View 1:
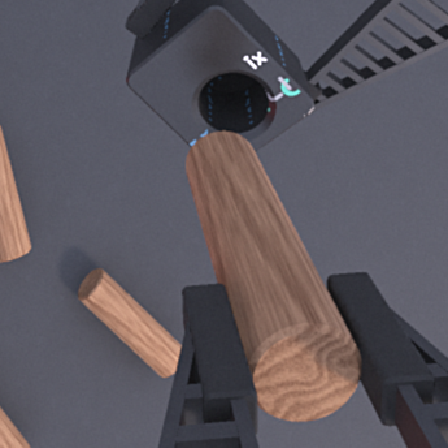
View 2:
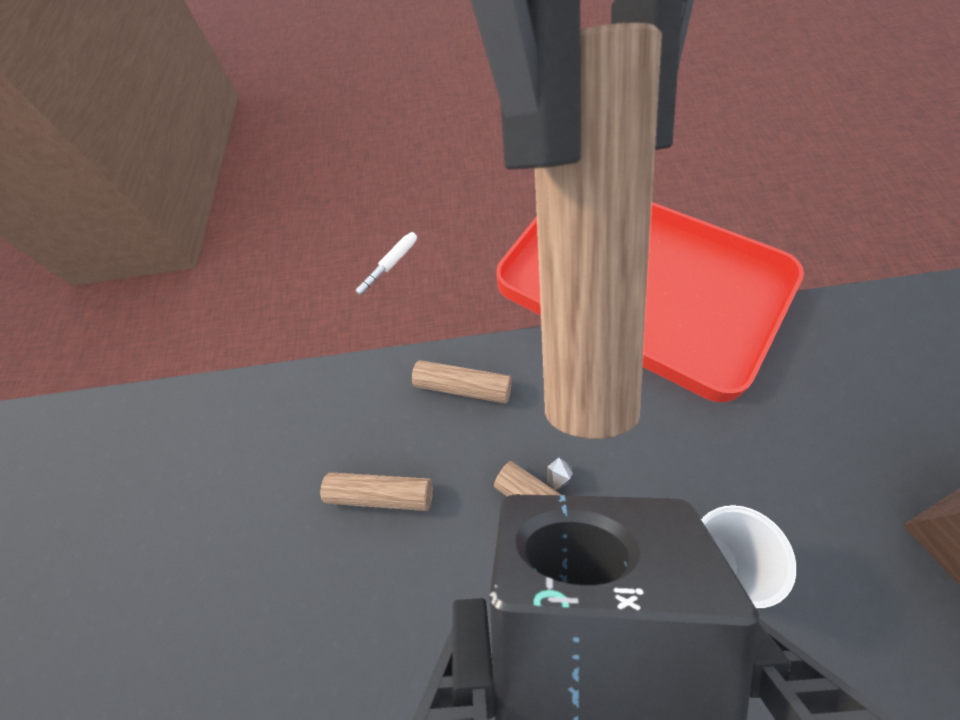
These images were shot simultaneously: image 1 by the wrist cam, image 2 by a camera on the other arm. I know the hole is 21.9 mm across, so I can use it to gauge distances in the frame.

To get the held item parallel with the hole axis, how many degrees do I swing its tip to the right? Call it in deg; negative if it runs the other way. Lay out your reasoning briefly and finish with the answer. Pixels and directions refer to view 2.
Tip at [591, 415]
50 mm back along its center line: [592, 153]
If it were straight, that would be at [596, 157]
The difference has a component of 3.9 px to the left
At about 5.98 px/mm, that's 3.9 / 5.98 = 0.7 mm
Its back end leans asin(0.7 / 50) = 1° that way, so its tip points to the right
Answer: -1

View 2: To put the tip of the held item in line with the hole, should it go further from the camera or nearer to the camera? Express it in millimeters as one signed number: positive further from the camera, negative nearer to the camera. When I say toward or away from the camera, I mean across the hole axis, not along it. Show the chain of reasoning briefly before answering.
View 2: tip at [591, 415], hole at [576, 542]
View 1: tip at [220, 162], hole at [233, 107]
Let g be the gap along the axis, d the offset away from view 2's camera, and s the offset to the right in view 2
s ≈ 2.8 mm
In view 2 it looks 24.9 mm out along the axis: 0.82 g + 0.57 d - 0.01 s = 24.9
In view 1 it looks -5.0 mm across the axis (right is positive): -0.87 d - 0.5 s = -5.0
Solving: g = 27.5 mm, d = 4.1 mm
Answer: -4.1

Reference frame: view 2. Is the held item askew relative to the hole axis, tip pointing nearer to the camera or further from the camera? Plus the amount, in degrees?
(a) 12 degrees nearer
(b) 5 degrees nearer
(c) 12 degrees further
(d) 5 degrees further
c
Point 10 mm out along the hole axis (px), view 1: [235, 125]
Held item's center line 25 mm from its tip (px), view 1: [243, 220]
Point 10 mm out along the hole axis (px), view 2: [576, 500]
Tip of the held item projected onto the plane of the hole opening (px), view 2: [589, 532]
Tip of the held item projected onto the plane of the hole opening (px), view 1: [217, 107]

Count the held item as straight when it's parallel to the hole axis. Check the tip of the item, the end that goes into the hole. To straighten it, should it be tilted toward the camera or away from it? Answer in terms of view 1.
Toward the camera
